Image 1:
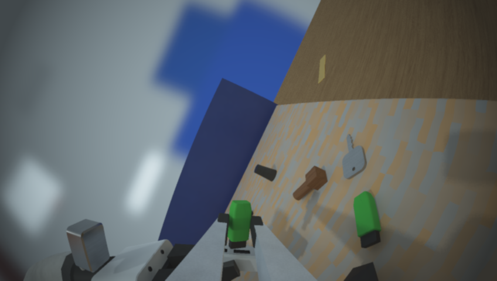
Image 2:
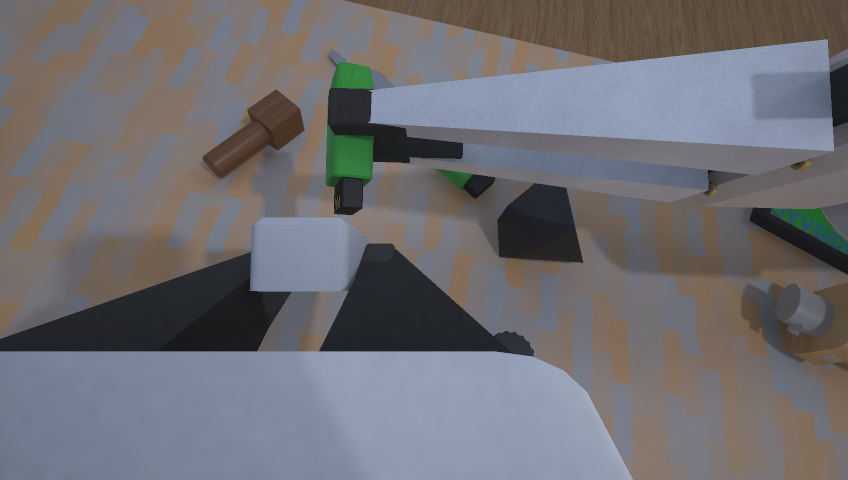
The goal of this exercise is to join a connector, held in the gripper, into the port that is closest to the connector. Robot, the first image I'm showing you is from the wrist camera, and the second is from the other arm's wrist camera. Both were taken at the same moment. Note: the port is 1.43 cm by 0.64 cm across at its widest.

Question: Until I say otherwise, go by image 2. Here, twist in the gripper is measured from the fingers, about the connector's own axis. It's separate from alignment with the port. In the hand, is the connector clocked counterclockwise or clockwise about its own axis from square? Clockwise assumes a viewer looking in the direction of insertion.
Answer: counterclockwise
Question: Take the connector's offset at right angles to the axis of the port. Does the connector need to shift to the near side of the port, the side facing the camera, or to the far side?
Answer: far
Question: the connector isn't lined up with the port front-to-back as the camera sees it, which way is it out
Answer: forward, toward the camera
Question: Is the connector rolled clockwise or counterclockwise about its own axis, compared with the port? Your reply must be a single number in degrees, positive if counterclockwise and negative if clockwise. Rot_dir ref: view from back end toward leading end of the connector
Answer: 21
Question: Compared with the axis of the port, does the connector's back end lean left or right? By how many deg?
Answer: 0°
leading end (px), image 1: x=237, y=246
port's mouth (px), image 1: x=241, y=251
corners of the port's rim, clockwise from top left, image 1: x=233, y=249, x=249, y=250, x=250, y=253, x=233, y=252
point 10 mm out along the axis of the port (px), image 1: x=242, y=241
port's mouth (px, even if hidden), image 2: x=341, y=233
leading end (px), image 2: x=347, y=211
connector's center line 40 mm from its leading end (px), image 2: x=350, y=77
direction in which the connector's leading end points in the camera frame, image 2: [-0.01, 1.00, -0.09]
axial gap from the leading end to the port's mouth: 0.006 m
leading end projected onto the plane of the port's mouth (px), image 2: x=347, y=232
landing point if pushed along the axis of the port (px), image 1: x=236, y=252
